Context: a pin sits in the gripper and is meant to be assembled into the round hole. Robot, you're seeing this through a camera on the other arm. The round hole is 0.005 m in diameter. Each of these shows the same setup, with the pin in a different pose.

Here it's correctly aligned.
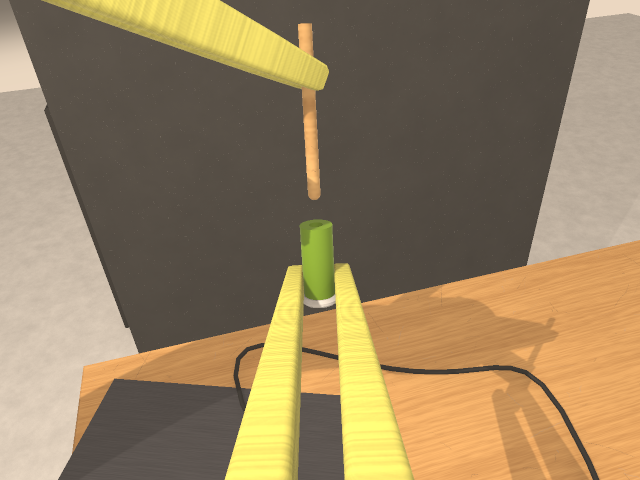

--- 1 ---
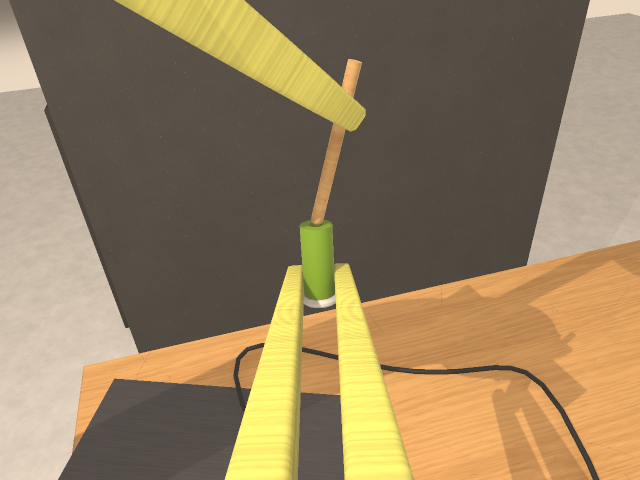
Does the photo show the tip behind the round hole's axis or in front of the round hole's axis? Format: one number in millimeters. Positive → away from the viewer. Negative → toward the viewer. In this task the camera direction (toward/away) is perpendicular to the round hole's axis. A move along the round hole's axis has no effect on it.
0.0
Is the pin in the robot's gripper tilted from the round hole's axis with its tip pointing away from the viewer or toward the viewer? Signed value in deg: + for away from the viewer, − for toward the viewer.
9
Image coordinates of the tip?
(316, 223)
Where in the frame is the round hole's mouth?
(315, 224)

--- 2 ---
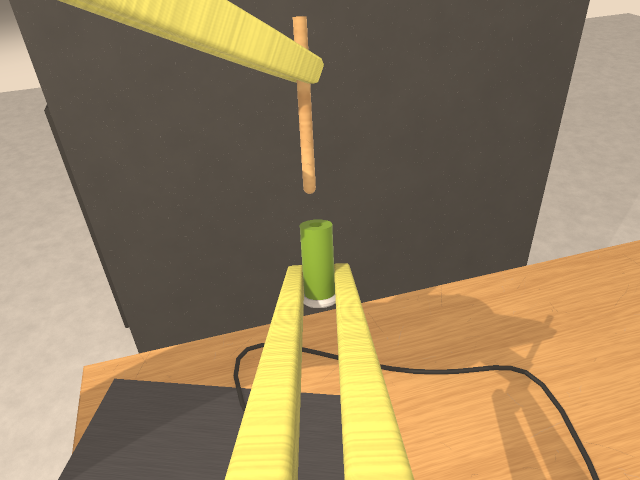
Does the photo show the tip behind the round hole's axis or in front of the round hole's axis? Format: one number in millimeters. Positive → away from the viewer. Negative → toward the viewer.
0.9
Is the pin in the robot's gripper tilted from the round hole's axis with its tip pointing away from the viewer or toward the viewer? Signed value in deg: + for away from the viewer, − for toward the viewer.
0
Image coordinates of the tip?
(309, 193)
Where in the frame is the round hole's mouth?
(315, 224)

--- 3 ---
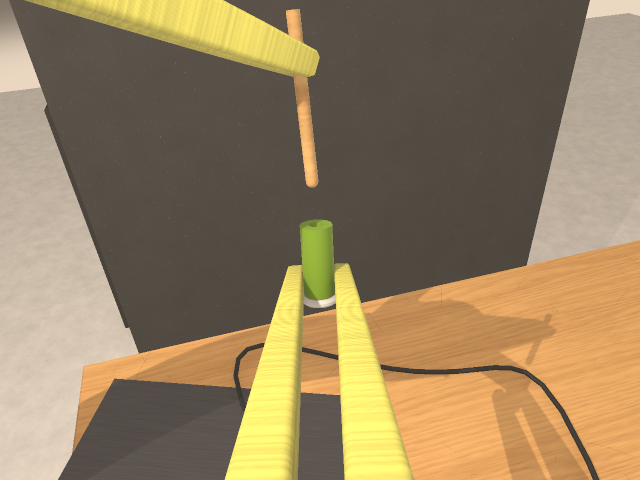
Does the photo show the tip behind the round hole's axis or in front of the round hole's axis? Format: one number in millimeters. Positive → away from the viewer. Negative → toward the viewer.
1.1
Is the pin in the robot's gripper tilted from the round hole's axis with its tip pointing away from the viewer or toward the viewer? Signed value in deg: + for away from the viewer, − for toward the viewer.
1
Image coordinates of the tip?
(312, 187)
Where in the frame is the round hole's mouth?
(315, 224)
